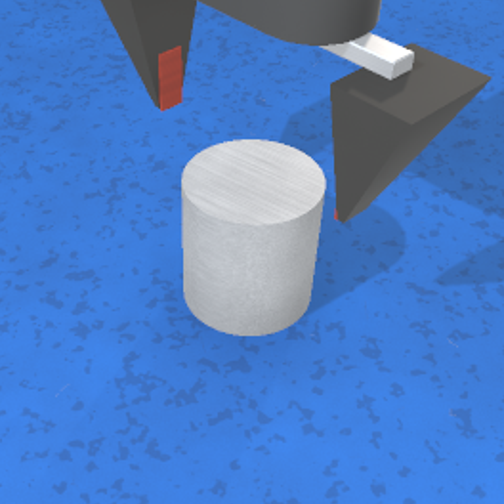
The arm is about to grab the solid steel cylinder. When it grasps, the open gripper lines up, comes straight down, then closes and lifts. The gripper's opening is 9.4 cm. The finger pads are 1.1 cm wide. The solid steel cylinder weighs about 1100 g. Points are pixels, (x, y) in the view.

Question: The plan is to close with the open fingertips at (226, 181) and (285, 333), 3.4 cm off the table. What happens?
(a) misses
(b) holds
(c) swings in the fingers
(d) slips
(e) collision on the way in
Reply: b
